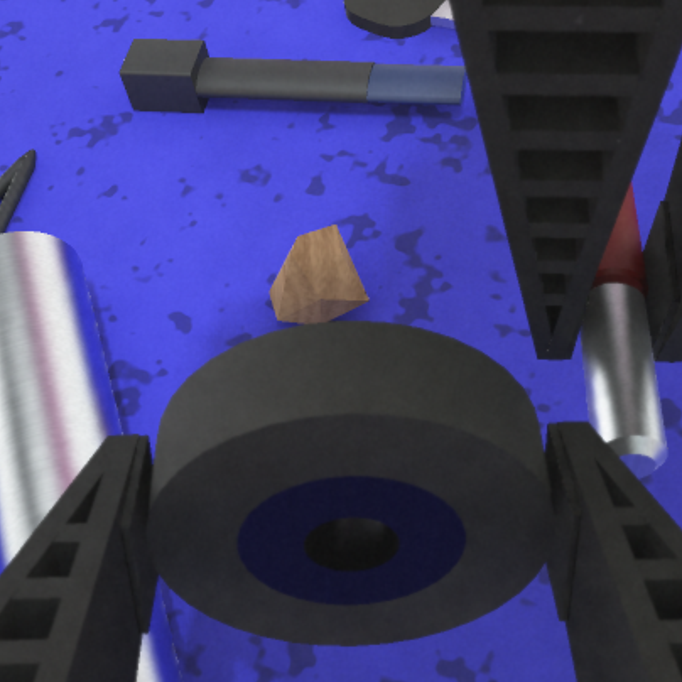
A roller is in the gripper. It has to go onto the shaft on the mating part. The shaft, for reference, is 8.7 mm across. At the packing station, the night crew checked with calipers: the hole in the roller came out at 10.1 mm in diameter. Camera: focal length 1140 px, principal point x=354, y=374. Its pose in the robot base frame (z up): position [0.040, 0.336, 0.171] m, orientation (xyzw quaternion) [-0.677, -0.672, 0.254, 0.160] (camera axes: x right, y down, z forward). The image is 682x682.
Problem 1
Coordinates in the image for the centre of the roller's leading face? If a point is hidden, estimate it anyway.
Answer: x=348, y=449

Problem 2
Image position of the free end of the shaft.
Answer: x=631, y=467

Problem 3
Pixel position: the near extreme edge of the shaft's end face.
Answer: x=633, y=454

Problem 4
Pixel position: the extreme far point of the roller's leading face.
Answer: x=370, y=553

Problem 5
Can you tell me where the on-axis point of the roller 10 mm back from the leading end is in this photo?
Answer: x=351, y=522

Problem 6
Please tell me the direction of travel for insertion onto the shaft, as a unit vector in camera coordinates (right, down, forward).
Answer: [0.04, -0.80, 0.60]

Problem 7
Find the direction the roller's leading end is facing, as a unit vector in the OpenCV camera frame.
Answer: [-0.03, -0.74, 0.67]

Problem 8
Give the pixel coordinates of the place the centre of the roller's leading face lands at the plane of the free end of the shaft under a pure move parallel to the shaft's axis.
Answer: x=349, y=431

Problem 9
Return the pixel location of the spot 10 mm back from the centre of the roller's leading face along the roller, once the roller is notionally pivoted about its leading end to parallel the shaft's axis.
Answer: x=345, y=527

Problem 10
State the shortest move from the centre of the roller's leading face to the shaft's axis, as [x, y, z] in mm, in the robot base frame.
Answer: [0.5, 32.2, -9.7]

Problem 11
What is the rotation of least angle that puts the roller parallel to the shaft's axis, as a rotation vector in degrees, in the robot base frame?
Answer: [0, 5, -4]

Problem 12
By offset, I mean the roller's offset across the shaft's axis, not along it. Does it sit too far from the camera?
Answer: No.

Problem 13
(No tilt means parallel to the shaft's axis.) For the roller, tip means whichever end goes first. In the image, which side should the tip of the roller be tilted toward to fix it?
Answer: Right

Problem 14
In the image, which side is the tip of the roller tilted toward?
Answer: Left

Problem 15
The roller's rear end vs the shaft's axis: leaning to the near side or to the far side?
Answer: Near side

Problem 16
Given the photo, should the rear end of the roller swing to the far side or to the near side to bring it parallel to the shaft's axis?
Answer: Far side

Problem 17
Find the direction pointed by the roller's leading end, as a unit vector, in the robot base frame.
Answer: [-0.99, -0.07, -0.13]

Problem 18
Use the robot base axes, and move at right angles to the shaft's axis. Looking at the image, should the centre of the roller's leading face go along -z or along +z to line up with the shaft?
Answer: -z
